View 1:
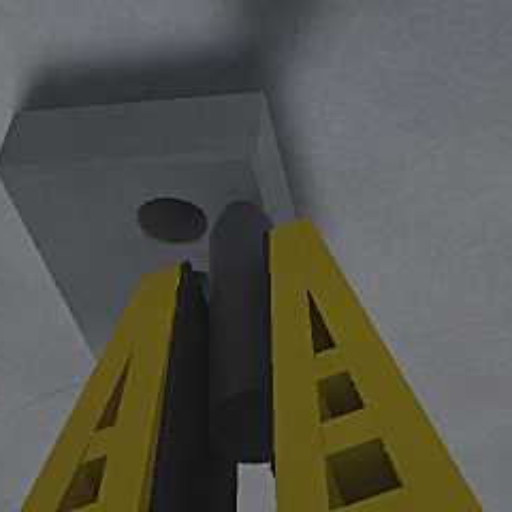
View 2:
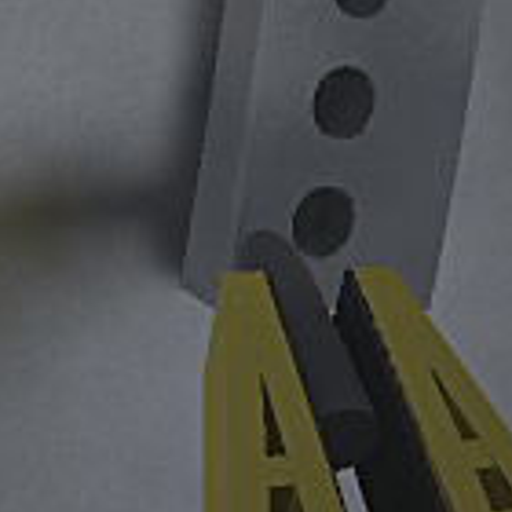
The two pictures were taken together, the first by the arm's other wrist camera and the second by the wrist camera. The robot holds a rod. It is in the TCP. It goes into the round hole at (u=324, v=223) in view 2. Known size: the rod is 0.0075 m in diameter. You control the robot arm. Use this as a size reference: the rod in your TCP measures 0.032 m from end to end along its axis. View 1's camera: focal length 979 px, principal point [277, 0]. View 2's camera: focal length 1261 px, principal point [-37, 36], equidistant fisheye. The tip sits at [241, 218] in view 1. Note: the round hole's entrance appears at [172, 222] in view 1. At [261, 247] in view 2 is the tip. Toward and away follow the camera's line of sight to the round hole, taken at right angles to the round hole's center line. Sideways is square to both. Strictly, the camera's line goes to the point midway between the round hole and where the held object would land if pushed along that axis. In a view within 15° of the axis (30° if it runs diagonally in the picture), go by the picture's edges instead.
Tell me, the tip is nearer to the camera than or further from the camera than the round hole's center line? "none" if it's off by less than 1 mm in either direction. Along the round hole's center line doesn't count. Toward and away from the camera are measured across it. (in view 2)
Nearer

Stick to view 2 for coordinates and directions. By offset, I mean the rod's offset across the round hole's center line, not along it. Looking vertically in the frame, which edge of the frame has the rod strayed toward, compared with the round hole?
The bottom edge

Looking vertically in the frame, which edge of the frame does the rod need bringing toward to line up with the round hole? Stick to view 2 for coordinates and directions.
The top edge

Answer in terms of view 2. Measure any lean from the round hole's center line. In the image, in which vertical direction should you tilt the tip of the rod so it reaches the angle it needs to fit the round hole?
Down

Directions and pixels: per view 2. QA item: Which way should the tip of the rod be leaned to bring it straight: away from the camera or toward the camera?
The tip should be leaned 5° toward the camera.

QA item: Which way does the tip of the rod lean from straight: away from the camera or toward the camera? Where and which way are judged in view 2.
The tip leans 5° away from the camera.
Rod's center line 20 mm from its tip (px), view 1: [249, 331]
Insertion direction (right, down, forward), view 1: [0.07, -0.63, 0.78]
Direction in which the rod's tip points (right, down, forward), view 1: [-0.07, -0.32, 0.95]
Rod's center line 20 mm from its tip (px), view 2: [307, 358]
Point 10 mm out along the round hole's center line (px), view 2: [373, 245]
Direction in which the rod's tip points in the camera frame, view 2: [-0.02, -0.39, 0.92]
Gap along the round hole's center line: 2 mm
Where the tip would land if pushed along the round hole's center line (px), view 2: [252, 242]
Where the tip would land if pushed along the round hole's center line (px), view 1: [243, 203]

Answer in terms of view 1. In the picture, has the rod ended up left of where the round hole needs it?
No
